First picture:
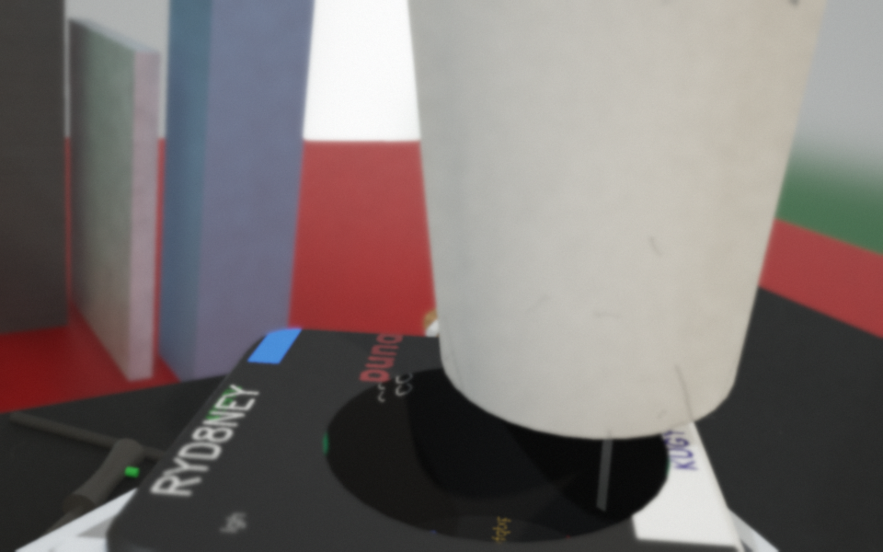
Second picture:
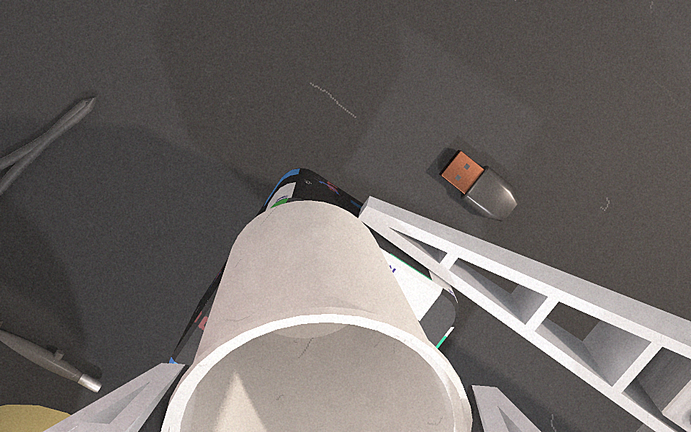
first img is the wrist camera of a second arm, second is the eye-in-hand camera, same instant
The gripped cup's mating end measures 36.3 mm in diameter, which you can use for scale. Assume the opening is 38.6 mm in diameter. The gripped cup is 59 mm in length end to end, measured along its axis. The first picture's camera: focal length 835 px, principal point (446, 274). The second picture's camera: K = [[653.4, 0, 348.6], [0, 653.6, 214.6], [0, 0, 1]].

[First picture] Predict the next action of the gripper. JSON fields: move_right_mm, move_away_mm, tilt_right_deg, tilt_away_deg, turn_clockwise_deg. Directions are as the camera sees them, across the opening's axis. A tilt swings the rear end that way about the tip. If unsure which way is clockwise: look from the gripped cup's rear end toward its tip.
{"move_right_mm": -9.8, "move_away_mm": -14.9, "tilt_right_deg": 1, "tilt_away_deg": 7, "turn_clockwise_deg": 0}

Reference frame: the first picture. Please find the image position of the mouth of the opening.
(495, 437)

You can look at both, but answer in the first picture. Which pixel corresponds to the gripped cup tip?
(584, 351)

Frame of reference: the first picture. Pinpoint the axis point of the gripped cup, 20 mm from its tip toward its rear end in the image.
(594, 203)

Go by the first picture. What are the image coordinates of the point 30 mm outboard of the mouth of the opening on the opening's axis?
(509, 176)

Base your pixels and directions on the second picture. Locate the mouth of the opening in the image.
(332, 328)

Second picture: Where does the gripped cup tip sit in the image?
(305, 273)

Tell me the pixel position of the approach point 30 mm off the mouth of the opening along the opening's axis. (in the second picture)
(330, 394)

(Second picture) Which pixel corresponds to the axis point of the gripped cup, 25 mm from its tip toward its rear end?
(310, 329)

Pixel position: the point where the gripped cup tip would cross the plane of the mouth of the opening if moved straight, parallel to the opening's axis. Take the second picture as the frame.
(306, 265)

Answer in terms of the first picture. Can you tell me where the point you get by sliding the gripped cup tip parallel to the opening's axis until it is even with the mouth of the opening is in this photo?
(581, 387)
